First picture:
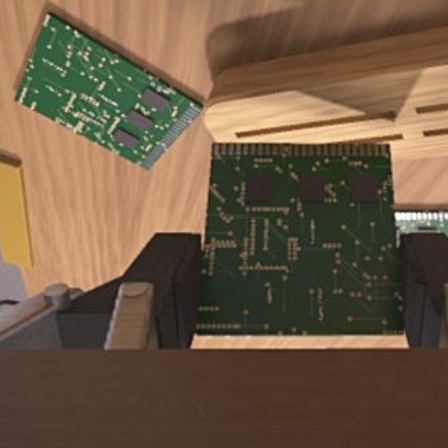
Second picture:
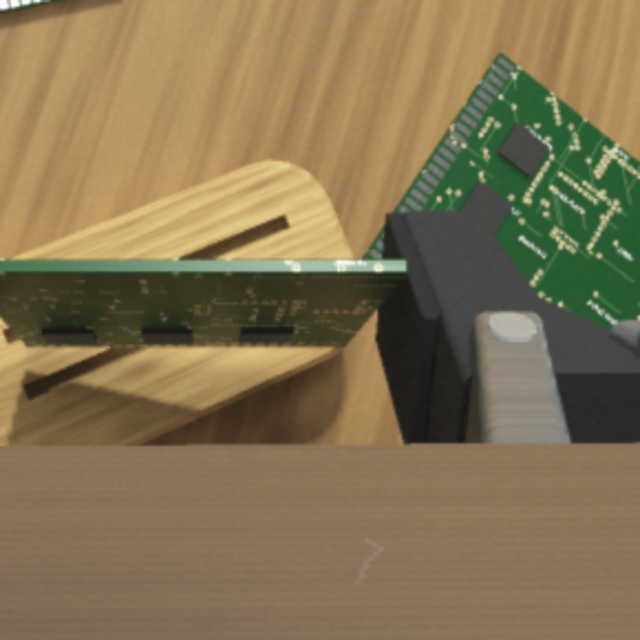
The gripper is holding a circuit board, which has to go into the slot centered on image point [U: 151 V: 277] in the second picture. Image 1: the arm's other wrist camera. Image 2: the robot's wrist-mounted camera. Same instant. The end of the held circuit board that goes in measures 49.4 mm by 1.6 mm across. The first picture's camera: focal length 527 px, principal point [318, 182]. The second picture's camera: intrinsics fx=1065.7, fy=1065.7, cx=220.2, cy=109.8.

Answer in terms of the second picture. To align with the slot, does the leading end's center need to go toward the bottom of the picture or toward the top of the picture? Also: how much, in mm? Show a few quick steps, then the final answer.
Leading end at [187, 342], slot at [151, 277]
Gap along the axis ≈ 8.7 mm
Pushed straight in, it lands at [177, 339]
Its miss has a component of 62.5 px toward the bottom of the picture
Scale that way ≈ 6.2 px/mm
Offset = 62.5 / 6.2 = 10.1 mm
Answer: Up, 10.1 mm
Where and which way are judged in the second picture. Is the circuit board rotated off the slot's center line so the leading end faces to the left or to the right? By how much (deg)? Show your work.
Leading end at [187, 342]
50 mm back along its center line: [185, 270]
If it were straight, that would be at [268, 366]
The difference has a component of 79.1 px to the left
At about 8.77 px/mm, that's 79.1 / 8.77 = 9.0 mm
Its tail end leans asin(9.0 / 50) = 10° that way, so its leading end points to the right
Answer: Right, 10°
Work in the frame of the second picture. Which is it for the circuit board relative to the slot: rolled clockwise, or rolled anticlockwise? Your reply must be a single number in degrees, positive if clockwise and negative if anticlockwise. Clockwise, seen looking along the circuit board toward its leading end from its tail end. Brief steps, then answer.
Across its leading end, its midline runs from [31, 342] to [341, 342]
Matched to the slot, that would run from [40, 406] to [326, 281]
So it's rolled about 23° clockwise
Answer: 23
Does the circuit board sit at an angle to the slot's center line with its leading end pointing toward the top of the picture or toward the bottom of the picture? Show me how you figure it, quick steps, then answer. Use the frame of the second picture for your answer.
Leading end at [187, 342]
50 mm back along its center line: [185, 270]
If it were straight, that would be at [268, 366]
The difference has a component of 96.5 px toward the top of the picture
At about 9.15 px/mm, that's 96.5 / 9.15 = 10.5 mm
Its tail end leans asin(10.5 / 50) = 12° that way, so its leading end points toward the bottom of the picture
Answer: Down
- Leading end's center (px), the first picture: [301, 143]
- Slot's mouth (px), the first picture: [321, 146]
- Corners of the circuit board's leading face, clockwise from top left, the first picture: [213, 142], [388, 142], [387, 145], [214, 144]
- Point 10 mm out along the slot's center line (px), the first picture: [315, 171]
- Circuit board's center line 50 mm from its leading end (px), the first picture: [300, 327]
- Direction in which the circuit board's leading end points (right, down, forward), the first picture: [-0.01, -0.91, 0.41]
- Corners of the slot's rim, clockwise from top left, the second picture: [2, 330], [284, 213], [290, 228], [7, 345]
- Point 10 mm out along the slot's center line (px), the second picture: [160, 276]
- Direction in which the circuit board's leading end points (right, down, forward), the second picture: [-0.02, 0.36, 0.93]
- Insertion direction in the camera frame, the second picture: [-0.21, 0.16, 0.97]
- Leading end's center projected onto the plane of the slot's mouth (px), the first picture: [307, 121]
